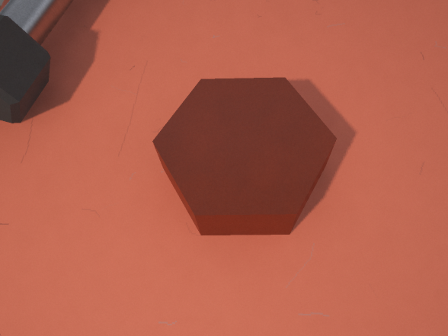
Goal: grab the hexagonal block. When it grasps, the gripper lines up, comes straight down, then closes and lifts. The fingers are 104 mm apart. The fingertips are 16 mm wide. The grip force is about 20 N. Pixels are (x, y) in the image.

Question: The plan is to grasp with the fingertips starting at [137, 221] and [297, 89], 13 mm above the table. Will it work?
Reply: Yes.
